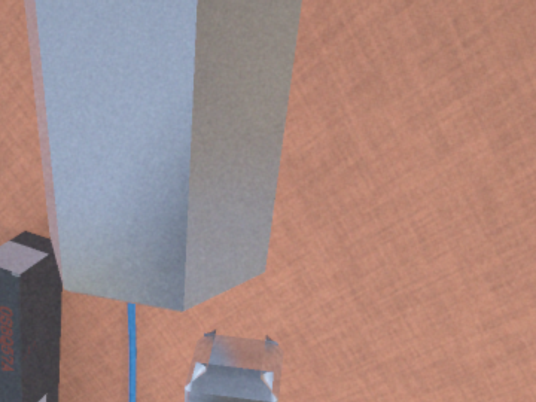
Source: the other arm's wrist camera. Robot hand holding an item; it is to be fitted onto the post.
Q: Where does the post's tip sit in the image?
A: (237, 351)
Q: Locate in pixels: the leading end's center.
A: (154, 257)
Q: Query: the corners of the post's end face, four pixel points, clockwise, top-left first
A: (205, 326), (277, 335), (272, 379), (194, 369)
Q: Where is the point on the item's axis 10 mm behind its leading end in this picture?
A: (156, 87)
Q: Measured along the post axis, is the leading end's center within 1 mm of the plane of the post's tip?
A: no
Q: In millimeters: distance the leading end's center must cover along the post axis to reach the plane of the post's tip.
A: 5.0 mm
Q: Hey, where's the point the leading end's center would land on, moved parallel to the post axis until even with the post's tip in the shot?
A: (155, 322)
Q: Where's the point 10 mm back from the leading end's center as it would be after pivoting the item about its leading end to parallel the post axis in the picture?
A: (152, 88)
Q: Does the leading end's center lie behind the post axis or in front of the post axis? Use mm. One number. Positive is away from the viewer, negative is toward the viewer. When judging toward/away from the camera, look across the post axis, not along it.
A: 3.2
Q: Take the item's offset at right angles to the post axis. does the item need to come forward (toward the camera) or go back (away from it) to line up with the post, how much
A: forward, 3.2 mm
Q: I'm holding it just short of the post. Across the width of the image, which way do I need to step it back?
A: To the right.
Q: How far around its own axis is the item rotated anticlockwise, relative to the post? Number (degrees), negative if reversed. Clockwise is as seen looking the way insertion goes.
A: -6
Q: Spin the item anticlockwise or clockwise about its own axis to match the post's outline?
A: anticlockwise
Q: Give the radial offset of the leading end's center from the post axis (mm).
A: 6.6 mm
